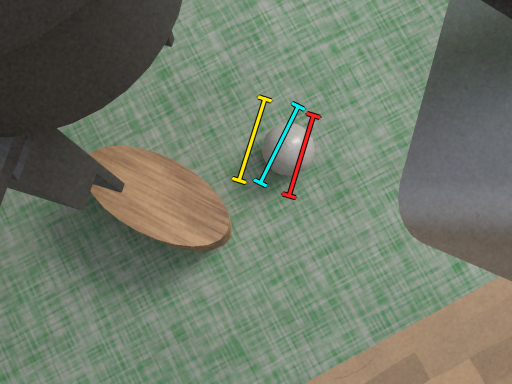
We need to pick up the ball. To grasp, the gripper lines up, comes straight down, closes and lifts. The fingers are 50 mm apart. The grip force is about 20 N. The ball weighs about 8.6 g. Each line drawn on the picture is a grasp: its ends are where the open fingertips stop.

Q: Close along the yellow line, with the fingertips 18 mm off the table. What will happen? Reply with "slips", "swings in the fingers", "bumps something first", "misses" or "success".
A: slips

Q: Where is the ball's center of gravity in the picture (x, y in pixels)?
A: [288, 149]
